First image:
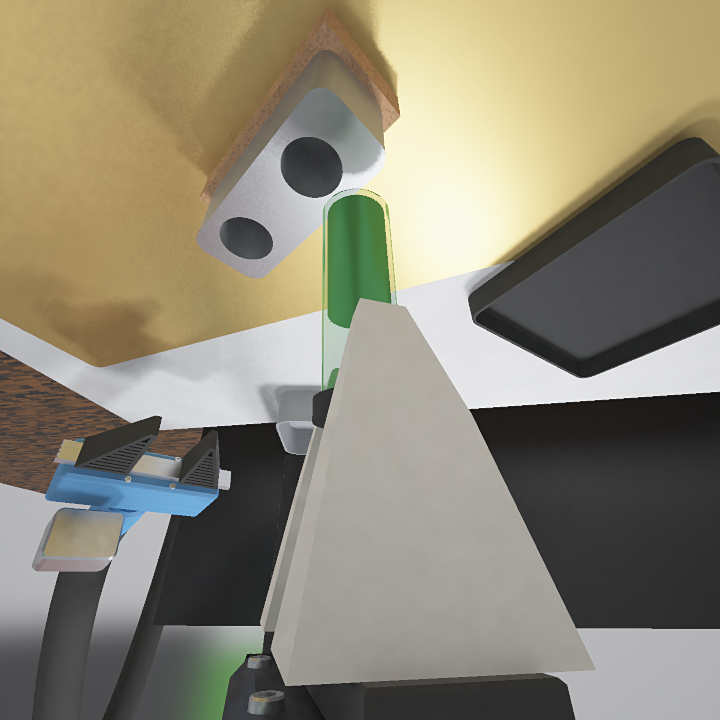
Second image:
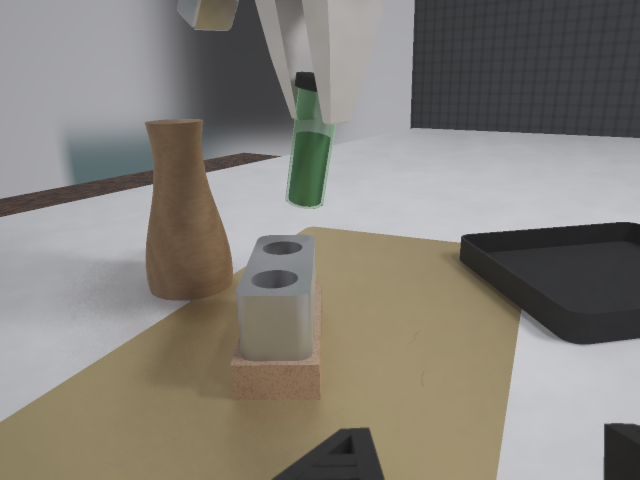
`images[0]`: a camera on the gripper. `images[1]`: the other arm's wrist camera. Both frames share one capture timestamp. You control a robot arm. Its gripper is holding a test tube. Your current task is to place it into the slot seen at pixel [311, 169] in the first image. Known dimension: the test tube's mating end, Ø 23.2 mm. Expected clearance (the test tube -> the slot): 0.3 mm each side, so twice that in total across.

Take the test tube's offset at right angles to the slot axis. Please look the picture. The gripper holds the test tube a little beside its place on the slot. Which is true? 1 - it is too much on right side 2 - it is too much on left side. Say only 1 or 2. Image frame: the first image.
1
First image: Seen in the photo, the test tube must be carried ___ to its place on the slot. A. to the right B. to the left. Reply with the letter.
B
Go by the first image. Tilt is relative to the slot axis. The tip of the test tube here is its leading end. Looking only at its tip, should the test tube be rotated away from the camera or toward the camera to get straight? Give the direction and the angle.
Away from the camera, 11.0°
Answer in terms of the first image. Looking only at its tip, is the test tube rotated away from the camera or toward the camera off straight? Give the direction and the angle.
Toward the camera, 11.0°
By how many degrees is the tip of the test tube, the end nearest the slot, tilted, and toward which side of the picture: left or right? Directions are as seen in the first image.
3.4° to the left
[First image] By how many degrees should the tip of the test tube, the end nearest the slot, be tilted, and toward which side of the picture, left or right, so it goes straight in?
3.4° to the right
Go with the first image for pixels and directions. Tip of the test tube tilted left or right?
Left
